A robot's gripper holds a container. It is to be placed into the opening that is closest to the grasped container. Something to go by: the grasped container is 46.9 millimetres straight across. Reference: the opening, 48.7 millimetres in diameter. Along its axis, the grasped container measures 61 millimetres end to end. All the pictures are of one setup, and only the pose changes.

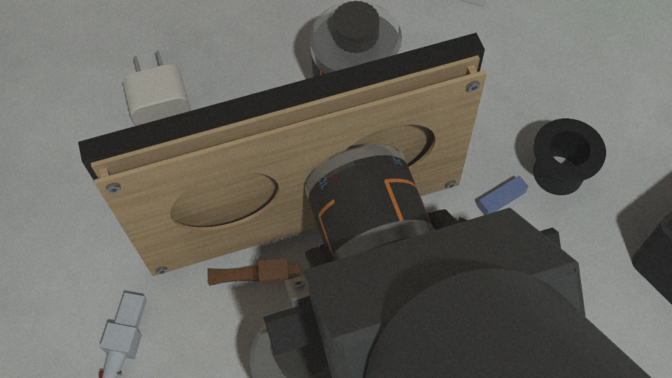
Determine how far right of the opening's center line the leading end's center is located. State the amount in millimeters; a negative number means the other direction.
-15.2
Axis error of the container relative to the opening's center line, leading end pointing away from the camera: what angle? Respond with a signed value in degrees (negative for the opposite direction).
0.0
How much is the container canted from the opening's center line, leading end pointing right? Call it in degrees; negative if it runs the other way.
0.0
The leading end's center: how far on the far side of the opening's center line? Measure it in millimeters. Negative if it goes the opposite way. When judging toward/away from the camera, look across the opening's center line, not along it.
1.8
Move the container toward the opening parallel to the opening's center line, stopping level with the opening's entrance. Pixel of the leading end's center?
[353, 170]
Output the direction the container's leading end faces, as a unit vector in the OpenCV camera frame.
[-0.30, -0.84, 0.44]

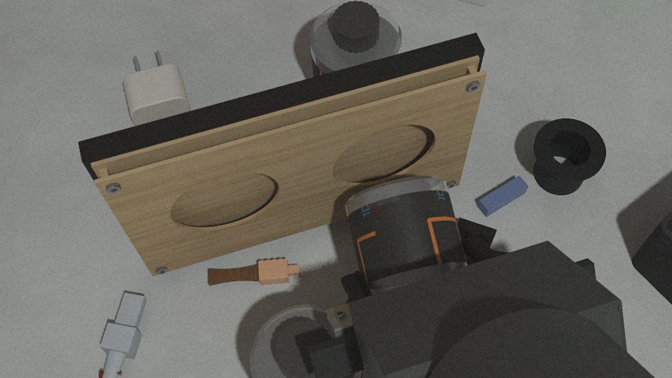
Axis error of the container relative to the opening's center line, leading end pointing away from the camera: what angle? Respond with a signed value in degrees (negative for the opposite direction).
-11.6
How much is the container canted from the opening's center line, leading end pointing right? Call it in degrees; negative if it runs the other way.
7.7
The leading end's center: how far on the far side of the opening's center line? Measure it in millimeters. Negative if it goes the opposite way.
10.1
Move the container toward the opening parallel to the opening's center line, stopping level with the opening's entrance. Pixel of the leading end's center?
[384, 167]
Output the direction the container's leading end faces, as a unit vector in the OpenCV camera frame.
[-0.21, -0.95, 0.24]

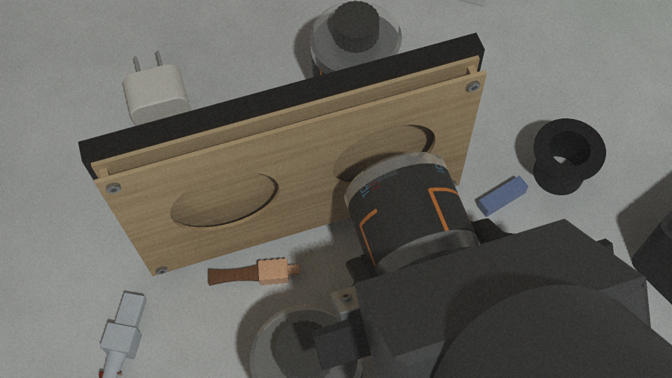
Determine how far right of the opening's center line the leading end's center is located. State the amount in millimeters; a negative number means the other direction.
0.0
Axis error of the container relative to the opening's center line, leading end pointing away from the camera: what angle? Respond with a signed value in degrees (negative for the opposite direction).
0.0
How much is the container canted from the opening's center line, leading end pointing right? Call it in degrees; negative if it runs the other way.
0.0
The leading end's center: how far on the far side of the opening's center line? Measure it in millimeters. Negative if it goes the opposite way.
0.0
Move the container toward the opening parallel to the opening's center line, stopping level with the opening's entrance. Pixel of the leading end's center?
[384, 156]
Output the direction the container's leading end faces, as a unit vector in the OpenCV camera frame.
[-0.30, -0.84, 0.44]

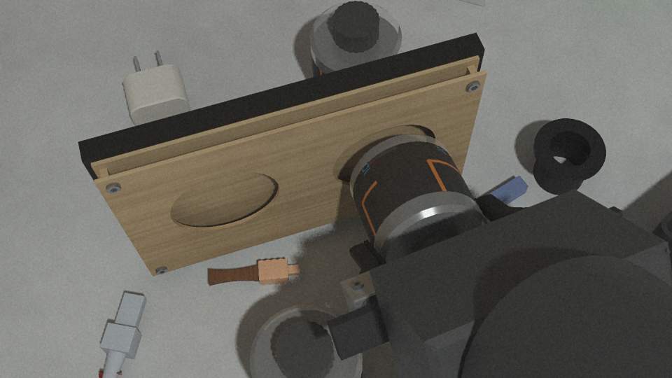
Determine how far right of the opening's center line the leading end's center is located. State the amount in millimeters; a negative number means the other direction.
3.4
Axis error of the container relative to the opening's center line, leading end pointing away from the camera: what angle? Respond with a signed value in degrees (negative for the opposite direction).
19.1
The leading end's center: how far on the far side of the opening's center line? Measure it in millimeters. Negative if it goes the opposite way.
3.6
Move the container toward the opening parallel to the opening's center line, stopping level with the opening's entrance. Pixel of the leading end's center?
[392, 157]
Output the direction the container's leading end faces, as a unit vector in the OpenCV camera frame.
[-0.25, -0.66, 0.71]

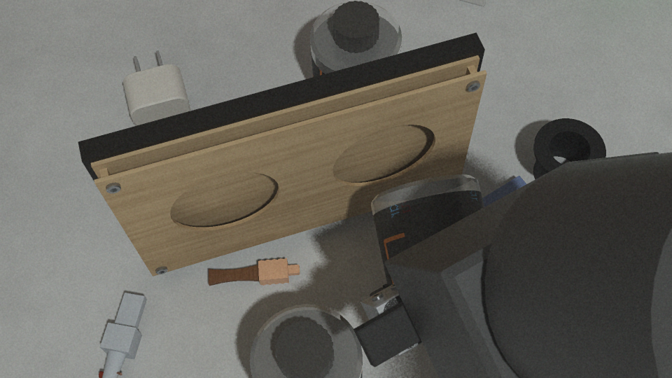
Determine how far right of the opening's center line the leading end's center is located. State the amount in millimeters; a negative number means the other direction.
10.5
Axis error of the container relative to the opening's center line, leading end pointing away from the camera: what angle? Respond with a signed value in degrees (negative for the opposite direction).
-14.2
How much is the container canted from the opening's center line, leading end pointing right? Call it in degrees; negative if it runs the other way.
9.6
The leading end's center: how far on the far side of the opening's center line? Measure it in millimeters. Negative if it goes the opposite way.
-4.3
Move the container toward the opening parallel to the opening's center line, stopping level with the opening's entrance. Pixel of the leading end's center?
[404, 143]
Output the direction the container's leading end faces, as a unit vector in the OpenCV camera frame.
[-0.19, -0.96, 0.19]

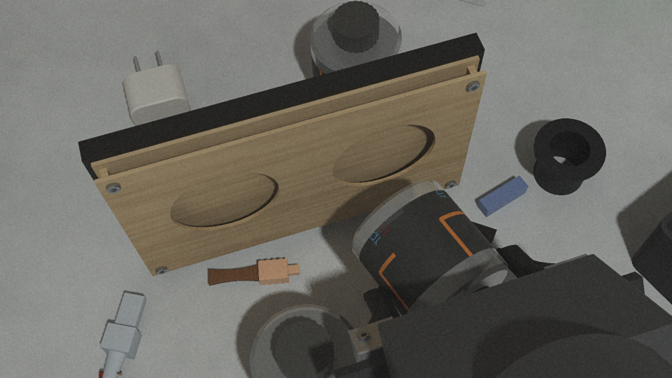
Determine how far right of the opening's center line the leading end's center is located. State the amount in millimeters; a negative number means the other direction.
-5.6
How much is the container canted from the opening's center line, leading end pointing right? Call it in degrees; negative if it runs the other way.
-16.8
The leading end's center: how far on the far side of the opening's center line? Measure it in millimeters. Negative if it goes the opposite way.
-2.2
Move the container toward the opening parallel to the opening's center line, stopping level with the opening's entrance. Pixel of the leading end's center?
[371, 159]
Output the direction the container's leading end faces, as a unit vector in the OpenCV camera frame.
[-0.57, -0.73, 0.38]
